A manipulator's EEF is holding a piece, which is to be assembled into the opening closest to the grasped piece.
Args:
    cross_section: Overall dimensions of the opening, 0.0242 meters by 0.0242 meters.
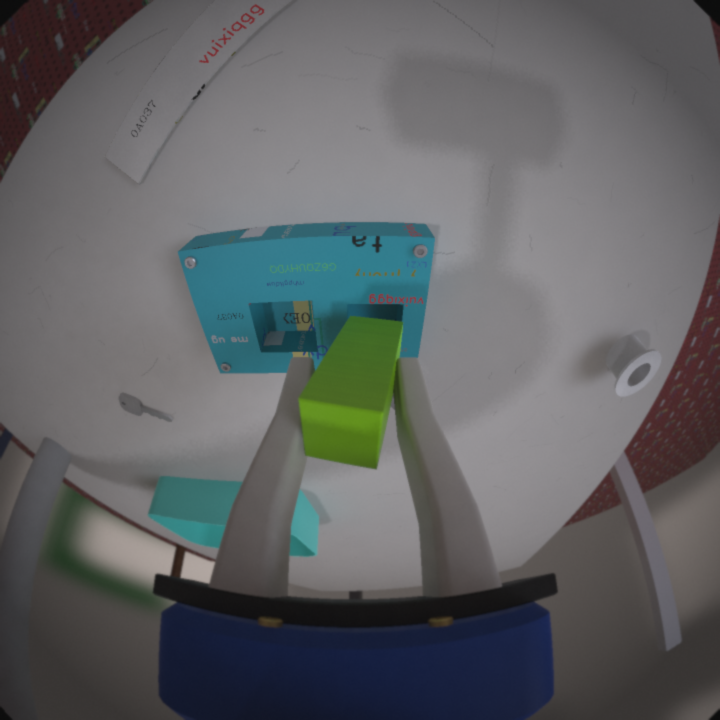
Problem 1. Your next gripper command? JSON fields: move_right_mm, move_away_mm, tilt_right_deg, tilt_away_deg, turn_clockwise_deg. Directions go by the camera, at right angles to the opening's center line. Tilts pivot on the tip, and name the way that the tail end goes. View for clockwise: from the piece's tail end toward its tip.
{"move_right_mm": 0.2, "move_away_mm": 1.0, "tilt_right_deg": 11, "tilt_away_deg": 14, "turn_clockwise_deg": -1}
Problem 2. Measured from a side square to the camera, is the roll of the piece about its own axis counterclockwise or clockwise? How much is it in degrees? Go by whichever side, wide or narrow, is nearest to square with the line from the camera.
Counterclockwise, 15°
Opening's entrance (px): (374, 327)
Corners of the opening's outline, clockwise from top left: (346, 304), (403, 304), (399, 347), (348, 347)
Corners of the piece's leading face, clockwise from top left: (351, 316), (402, 322), (397, 366), (350, 360)
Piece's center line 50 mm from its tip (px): (345, 420)
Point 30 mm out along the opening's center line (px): (378, 374)
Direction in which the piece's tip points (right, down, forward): [0.20, -0.51, 0.84]
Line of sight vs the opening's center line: 36°
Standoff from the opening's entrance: 12 mm
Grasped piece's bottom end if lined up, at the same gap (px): (375, 343)
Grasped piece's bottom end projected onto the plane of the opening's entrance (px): (373, 325)
